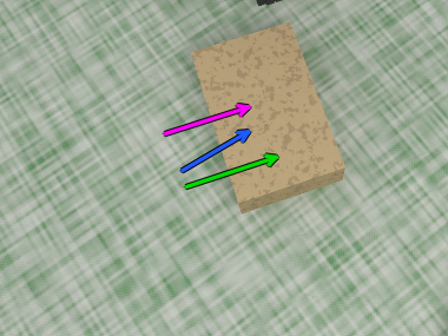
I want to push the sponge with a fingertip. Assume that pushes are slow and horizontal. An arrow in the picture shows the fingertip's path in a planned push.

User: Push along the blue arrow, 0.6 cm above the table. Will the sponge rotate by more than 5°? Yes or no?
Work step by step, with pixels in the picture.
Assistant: The push goes from (182, 170) to (248, 131).
In the picture, it goes mostly right.
The center of mass is at (266, 115). Projected to the push's height, it's at (266, 120).
The push's line passes through the center of mass.
Pushing right, through the center of mass, slides it with almost no turn.
Answer: No
